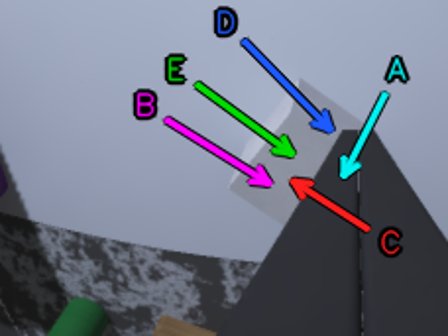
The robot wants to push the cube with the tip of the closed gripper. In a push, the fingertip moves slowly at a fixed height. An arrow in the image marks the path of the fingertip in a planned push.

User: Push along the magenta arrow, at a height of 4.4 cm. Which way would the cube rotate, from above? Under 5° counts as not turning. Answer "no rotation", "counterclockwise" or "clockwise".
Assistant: counterclockwise
